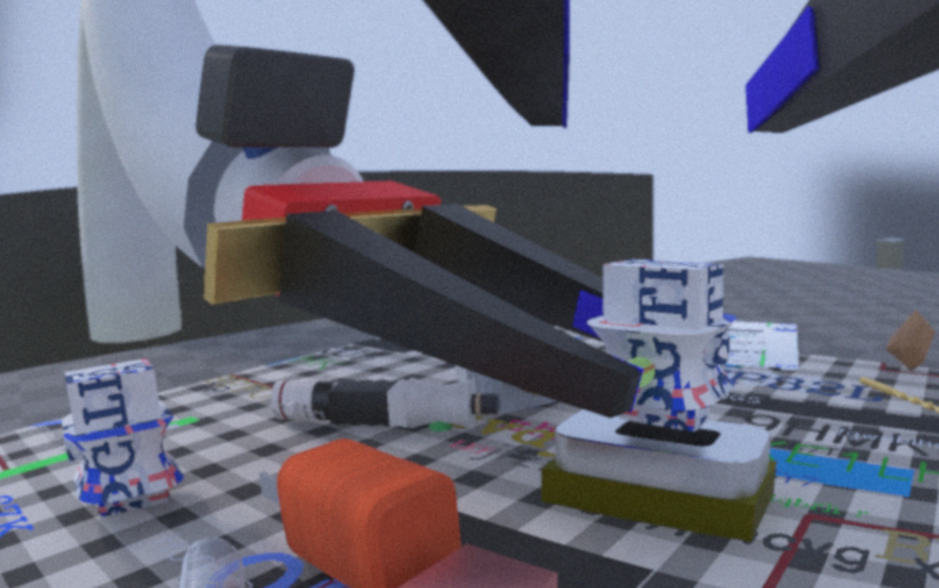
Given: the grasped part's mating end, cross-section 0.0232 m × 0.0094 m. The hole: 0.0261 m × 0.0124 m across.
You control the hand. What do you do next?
Turn the grasped part 6.2 deg counterclockwise, as seen from its top. Move the grasped part 1.5 mm right and 1.5 mm to the far side. Then slide it straight in.

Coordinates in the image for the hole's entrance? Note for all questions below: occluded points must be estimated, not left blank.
(667, 432)

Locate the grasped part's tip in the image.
(662, 419)

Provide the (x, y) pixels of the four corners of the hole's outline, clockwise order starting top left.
(613, 433), (630, 419), (721, 431), (709, 447)

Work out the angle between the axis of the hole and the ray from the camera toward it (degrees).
69.9 deg

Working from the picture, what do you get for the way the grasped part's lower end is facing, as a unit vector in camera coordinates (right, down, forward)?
[0.02, 0.98, 0.18]

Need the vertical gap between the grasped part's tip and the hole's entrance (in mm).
4.1 mm

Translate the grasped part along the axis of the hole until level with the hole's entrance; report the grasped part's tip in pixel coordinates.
(661, 434)

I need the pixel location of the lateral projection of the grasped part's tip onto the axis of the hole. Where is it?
(668, 418)
